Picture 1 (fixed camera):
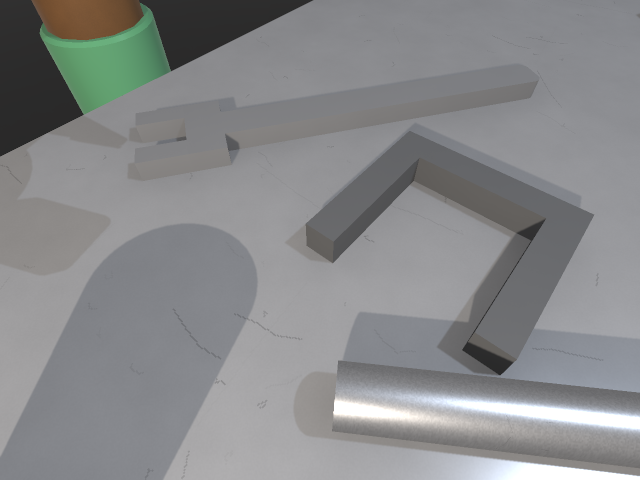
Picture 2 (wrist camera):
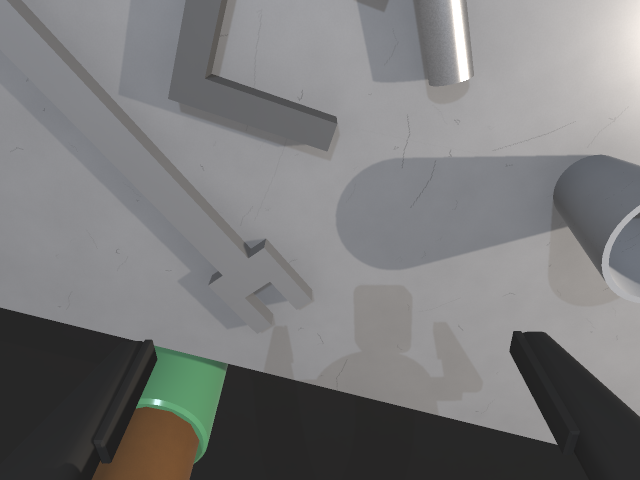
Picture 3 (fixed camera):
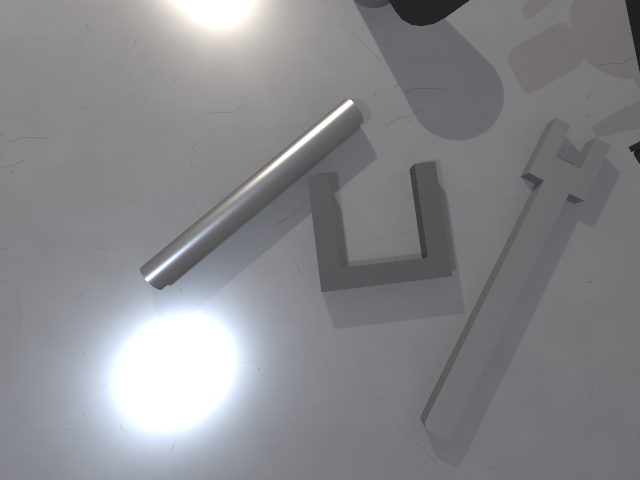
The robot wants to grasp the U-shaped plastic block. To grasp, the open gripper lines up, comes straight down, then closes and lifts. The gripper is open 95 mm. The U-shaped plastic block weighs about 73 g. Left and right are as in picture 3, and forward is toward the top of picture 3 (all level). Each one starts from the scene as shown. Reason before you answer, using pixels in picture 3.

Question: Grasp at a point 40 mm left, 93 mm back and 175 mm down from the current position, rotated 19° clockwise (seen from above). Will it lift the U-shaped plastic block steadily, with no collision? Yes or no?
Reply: Open fingertips: (378, 217) and (397, 333)
Their height above the table: 14 mm
Way in: clear.
The fingers overlap it by 4 mm from their tips.
Width at the pads: 17 mm
Once gripped, the pads press on it head-on.
Weight: about 73 g
Center of mass: (379, 239), 28 mm horizontally from the middle of where it's gripped
The pads can hold that.
Answer: Yes

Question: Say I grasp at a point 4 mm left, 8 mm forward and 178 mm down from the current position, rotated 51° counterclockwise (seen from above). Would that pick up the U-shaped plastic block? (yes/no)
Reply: Open fingertips: (372, 144) and (483, 166)
Their height above the table: 11 mm
Way in: clear.
Between the pads: nothing. They close 3 mm to the side of it.
Answer: no

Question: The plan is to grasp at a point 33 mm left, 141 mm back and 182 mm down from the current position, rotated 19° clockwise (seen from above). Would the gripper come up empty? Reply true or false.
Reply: Open fingertips: (386, 276) and (405, 392)
Their height above the table: 8 mm
Way in: a finger hits the U-shaped plastic block at (384, 274).
Answer: true

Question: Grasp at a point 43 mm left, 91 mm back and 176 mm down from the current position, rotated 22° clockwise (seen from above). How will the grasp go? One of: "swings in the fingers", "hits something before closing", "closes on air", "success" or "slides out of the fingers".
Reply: Open fingertips: (377, 215) and (390, 331)
Their height above the table: 14 mm
Way in: clear.
The fingers overlap it by 4 mm from their tips.
Width at the pads: 16 mm
Once gripped, the pads press on it head-on.
Weight: about 73 g
Center of mass: (379, 239), 29 mm horizontally from the middle of where it's gripped
The pads can hold that.
Answer: success
